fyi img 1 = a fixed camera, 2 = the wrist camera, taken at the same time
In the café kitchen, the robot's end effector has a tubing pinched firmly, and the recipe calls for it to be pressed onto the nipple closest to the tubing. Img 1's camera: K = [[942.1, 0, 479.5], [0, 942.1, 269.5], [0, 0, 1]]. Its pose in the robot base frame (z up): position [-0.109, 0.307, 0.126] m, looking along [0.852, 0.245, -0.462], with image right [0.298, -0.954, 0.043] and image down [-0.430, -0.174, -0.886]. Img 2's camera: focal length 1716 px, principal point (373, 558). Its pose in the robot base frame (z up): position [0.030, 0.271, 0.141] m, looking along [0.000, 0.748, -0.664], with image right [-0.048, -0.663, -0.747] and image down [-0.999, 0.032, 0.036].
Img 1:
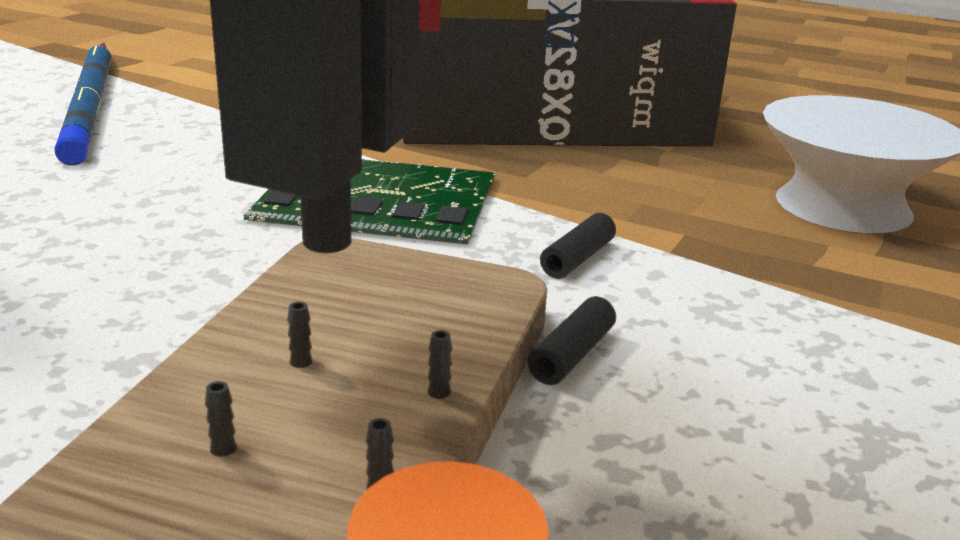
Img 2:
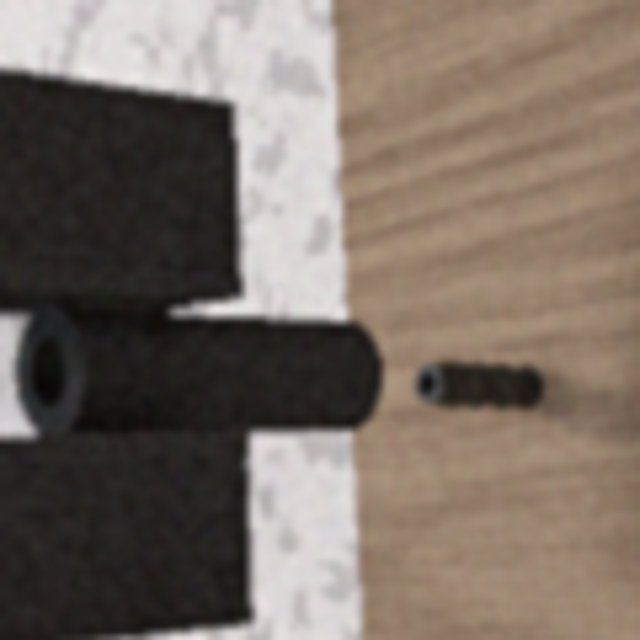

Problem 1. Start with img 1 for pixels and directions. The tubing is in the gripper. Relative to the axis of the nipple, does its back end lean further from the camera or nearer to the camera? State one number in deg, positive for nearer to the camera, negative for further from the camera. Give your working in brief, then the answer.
Leading end at (327, 242)
10 mm back along its center line: (325, 197)
If it were straight, that would be at (325, 196)
The difference has a component of 0.6 px nearer to the camera
At about 2.02 px/mm, that's 0.6 / 2.02 = 0.3 mm
Its back end leans asin(0.3 / 10) = 2° that way, so its leading end points further from the camera
=> +2
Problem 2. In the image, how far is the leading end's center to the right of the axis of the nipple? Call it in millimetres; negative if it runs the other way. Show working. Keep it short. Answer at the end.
Leading end at (327, 242), nipple at (298, 306)
Gap along the axis ≈ 16.8 mm
Pushed straight on, it lands at (329, 314)
Its miss has a component of 31.2 px to the right
Scale that way ≈ 4.82 px/mm
Offset = 31.2 / 4.82 = 6.5 mm
=> +6.5
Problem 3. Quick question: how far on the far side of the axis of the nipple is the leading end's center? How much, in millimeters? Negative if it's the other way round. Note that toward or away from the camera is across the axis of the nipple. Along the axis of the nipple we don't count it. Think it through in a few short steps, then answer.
Img 1: leading end at (327, 242), nipple at (298, 306)
Img 2: leading end at (348, 376), nipple at (427, 383)
Let g be the gap along the axis, d the offset away from img 1's camera, and s the offset to the right in img 1
s ≈ 6.5 mm
In img 1 it looks 12.4 mm out along the axis: 0.87 g + 0.49 d - 0.01 s = 12.4
In img 2 it looks -0.3 mm across the axis (down is positive): -0.82 d - 0.58 s = -0.3
Solving: g = 16.7 mm, d = -4.2 mm
=> -4.2
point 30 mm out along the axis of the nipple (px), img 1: (291, 174)
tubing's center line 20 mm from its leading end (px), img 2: (161, 373)
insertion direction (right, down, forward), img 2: [0.75, -0.04, 0.66]
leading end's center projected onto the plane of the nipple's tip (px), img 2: (483, 382)
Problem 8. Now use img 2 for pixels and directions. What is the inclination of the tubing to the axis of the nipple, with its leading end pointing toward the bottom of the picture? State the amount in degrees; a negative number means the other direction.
-1
